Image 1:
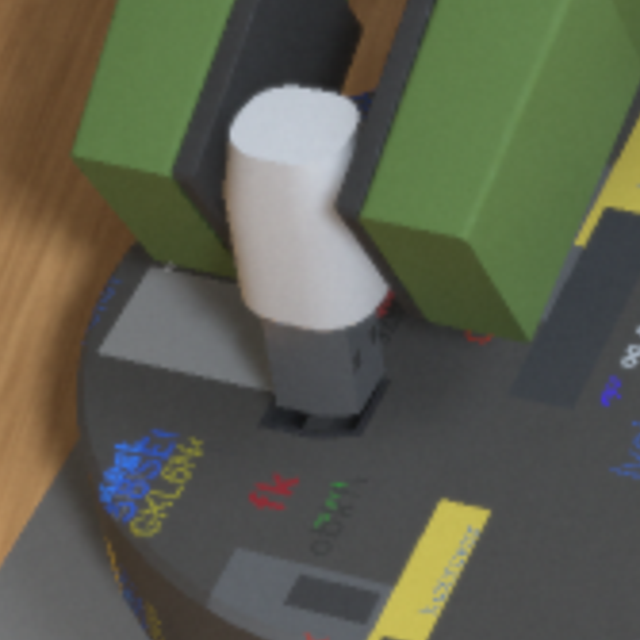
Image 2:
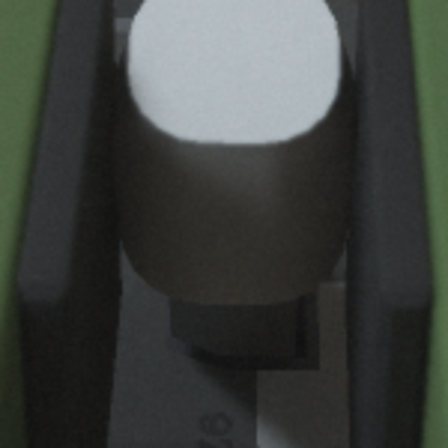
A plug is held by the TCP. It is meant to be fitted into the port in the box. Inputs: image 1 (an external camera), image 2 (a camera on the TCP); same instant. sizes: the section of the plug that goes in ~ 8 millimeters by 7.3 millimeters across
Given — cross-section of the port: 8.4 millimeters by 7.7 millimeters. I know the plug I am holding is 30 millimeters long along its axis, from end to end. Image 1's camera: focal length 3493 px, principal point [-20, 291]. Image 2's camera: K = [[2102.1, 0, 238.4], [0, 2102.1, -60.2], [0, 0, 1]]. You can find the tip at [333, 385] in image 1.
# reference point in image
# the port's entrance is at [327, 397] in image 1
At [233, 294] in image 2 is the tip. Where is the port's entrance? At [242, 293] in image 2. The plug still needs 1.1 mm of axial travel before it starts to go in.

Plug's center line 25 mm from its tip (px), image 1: [300, 169]
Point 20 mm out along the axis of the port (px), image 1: [299, 231]
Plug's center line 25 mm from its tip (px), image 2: [234, 101]
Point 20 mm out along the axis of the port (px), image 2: [242, 138]
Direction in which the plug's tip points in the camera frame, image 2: [0.00, 0.53, 0.85]
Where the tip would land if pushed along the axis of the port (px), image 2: [234, 301]
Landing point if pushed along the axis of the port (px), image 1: [335, 394]
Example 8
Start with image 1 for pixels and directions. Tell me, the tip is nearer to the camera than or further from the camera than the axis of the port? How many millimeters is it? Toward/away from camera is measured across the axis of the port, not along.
0 mm
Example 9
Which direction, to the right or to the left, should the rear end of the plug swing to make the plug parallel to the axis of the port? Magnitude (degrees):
Left, 1 degree
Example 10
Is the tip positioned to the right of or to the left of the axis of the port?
Right
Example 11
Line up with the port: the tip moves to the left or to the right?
Left
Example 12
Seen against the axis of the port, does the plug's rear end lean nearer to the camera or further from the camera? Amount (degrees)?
Further, 1 degree
